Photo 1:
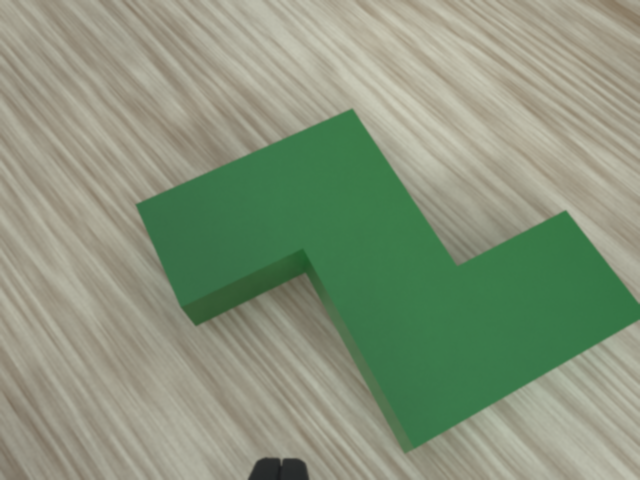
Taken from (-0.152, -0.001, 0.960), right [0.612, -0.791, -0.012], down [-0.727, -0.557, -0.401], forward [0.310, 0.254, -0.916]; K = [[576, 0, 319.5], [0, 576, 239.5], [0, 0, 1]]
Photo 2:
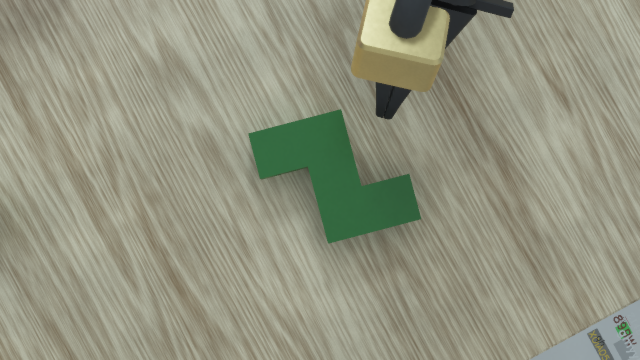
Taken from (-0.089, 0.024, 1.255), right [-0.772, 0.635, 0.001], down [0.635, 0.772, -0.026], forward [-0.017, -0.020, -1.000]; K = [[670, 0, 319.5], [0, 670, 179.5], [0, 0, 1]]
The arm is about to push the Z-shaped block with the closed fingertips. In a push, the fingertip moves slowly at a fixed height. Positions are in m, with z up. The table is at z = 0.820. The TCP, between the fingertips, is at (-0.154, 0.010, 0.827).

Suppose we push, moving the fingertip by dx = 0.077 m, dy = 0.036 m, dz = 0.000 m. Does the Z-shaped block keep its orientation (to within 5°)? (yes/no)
no
